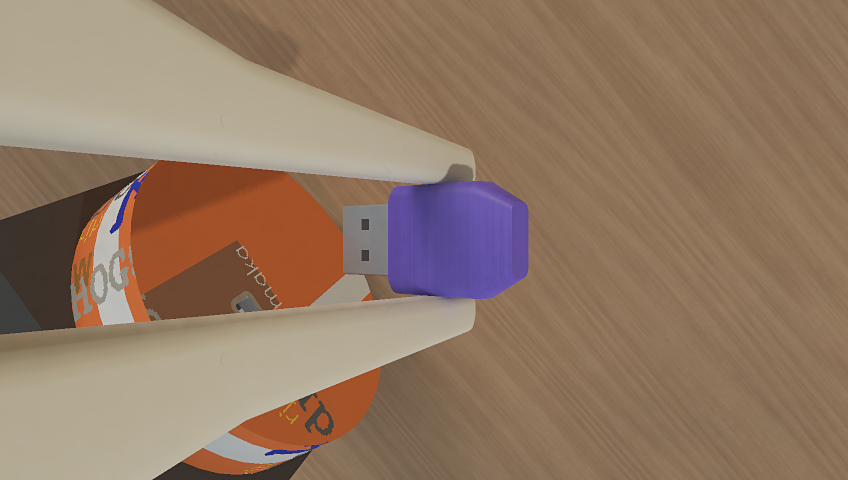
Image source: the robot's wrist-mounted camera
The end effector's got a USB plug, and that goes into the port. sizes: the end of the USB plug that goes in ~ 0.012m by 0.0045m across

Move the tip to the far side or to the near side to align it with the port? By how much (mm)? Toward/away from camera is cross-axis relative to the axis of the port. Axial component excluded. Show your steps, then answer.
Tip at (351, 239), port at (259, 326)
Gap along the axis ≈ 27.9 mm
Pushed straight in, it lands at (245, 303)
Its miss has a component of 0.2 px to the near side
Scale that way ≈ 3.42 px/mm
Offset = 0.2 / 3.42 = 0.1 mm
Answer: far side, 0.1 mm
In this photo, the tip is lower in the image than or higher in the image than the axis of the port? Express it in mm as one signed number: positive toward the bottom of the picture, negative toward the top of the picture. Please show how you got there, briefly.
Tip at (351, 239), port at (259, 326)
Gap along the axis ≈ 27.9 mm
Pushed straight in, it lands at (245, 303)
Its miss has a component of 26.9 px toward the top of the picture
Scale that way ≈ 5.12 px/mm
Offset = 26.9 / 5.12 = 5.3 mm
Answer: -5.3
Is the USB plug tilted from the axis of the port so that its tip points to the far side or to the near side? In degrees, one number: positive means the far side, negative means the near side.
19
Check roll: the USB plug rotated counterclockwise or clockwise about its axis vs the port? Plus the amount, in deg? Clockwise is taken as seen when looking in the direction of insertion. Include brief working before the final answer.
Across its tip, its midline runs from (351, 273) to (351, 206)
Matched to the port, that would run from (360, 270) to (341, 208)
So it's rolled about 23° clockwise
Answer: clockwise, 23 degrees
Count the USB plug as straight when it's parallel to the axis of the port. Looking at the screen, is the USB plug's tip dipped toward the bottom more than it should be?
No
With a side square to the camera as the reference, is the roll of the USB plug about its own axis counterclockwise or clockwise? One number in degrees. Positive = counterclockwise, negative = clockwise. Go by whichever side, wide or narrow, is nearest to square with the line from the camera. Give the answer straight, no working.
0
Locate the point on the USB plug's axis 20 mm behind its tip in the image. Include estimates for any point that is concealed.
(439, 239)
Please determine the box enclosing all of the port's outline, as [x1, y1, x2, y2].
[234, 295, 282, 358]
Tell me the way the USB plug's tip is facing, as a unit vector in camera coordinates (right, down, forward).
[-0.77, 0.00, 0.64]
